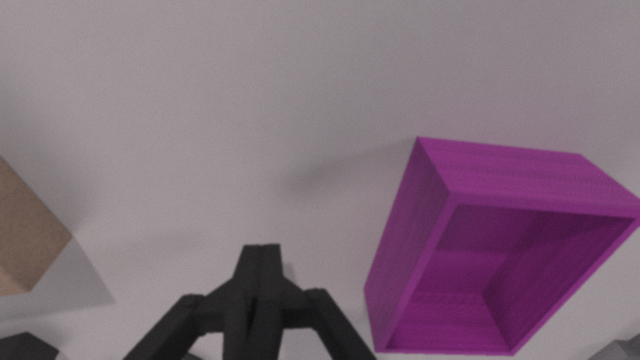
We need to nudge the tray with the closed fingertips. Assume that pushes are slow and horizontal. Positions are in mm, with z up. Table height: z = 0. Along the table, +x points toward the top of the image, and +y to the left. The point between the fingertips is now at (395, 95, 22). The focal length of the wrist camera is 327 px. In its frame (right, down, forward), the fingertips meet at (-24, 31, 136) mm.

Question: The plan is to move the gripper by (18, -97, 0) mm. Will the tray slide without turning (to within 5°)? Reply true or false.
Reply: false

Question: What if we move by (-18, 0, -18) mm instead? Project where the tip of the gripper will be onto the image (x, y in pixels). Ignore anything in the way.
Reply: (270, 250)

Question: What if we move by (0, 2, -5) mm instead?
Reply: (260, 245)
